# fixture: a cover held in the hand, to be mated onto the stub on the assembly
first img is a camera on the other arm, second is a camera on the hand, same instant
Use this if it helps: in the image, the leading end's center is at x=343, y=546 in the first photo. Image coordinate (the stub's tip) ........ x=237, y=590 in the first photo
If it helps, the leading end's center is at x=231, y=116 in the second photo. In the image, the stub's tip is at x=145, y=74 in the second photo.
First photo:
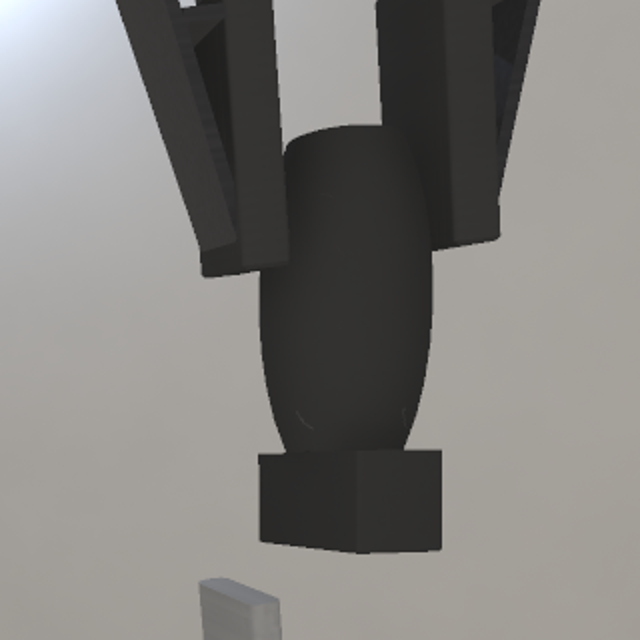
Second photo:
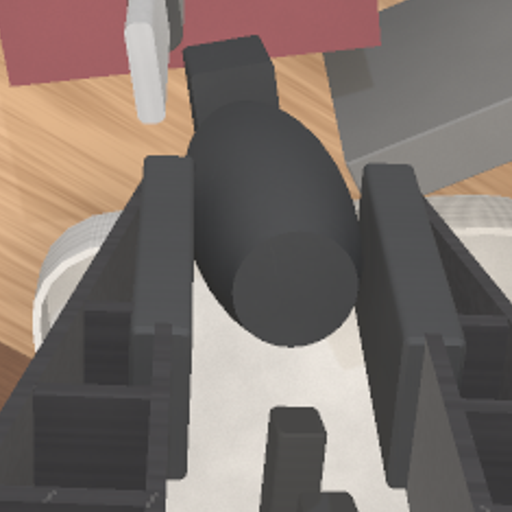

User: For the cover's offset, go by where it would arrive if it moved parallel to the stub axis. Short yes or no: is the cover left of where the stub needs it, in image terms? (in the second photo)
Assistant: No
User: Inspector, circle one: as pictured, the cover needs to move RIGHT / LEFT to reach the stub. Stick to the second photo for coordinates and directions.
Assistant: Left
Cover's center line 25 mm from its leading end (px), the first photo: x=343, y=353
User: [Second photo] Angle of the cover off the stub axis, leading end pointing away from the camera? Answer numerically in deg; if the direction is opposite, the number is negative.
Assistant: 6.1
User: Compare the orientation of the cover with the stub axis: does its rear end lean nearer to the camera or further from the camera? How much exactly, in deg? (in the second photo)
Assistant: Nearer, 6.1°
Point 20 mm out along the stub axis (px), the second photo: x=139, y=137
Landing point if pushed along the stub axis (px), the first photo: x=346, y=583
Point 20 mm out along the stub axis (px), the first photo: x=224, y=442
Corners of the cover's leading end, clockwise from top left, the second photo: x=181, y=46, x=259, y=33, x=279, y=183, x=204, y=197
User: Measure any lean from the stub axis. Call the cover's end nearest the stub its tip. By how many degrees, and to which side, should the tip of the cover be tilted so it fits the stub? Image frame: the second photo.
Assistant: 6.4° to the right
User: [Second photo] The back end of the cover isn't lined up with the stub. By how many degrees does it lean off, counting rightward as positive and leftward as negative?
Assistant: +6.4°
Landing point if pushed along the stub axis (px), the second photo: x=230, y=101
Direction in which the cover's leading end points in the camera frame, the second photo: [-0.09, -0.28, 0.96]
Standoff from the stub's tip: 5.0 mm
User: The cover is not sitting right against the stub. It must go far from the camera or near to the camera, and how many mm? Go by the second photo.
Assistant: Near to the camera, by 4.2 mm.
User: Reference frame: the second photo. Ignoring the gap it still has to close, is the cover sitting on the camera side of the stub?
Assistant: No
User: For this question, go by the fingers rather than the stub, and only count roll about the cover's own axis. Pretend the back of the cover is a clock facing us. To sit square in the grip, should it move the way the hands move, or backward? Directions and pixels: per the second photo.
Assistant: It should move the way the hands move, 10.3°.
